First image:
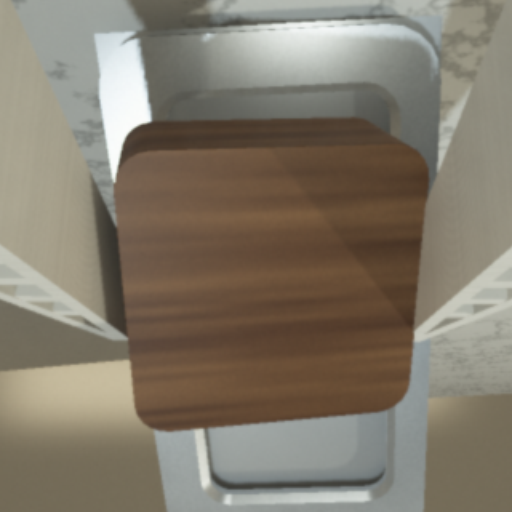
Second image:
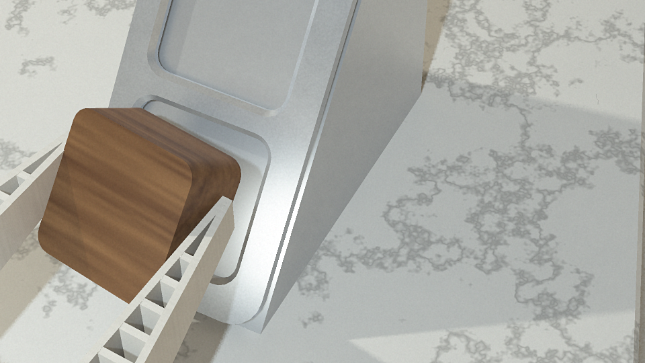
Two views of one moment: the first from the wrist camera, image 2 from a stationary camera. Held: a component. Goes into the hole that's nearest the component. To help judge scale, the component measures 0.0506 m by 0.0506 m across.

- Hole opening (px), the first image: (281, 207)
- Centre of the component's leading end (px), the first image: (256, 245)
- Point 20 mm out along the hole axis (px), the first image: (279, 236)
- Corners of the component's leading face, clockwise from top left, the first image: (117, 121), (383, 116), (368, 346), (139, 363)
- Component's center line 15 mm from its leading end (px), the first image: (267, 272)
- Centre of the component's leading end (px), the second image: (163, 202)
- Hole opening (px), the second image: (184, 189)
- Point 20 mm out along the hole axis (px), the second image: (157, 196)
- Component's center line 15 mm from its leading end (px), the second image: (134, 205)
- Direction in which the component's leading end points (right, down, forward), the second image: [0.53, -0.05, 0.85]
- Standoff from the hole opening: 25 mm
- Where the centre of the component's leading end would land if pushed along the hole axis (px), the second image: (195, 193)
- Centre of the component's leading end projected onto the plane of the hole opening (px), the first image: (262, 209)
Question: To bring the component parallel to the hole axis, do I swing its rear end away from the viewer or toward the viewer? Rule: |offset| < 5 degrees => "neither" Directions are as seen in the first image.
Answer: neither
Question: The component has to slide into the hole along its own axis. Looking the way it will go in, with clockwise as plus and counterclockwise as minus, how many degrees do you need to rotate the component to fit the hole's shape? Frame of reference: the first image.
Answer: -3.5°
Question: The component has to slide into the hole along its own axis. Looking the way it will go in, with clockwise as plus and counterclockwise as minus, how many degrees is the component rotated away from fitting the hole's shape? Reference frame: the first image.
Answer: +3.5°
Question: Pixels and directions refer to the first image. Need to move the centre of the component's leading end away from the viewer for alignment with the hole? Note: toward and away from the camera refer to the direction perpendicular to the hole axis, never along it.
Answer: No
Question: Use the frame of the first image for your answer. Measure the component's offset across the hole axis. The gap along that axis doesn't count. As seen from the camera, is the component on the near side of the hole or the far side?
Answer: far
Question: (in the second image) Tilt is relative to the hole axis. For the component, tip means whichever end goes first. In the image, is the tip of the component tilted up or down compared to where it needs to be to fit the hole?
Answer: down
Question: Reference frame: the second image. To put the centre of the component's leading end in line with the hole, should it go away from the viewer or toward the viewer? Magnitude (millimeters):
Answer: 4 mm away
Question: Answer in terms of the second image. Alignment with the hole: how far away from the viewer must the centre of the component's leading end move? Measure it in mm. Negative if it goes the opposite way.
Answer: 4
